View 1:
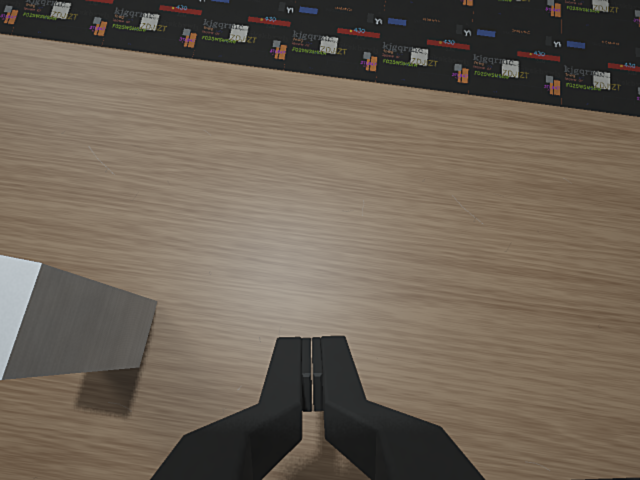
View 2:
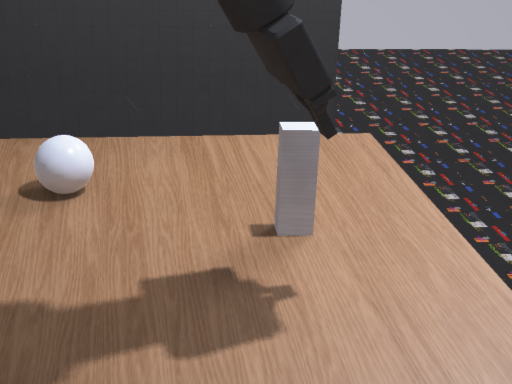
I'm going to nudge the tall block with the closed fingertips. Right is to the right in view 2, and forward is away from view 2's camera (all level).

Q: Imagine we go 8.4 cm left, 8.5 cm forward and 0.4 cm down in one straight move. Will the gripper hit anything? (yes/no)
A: no
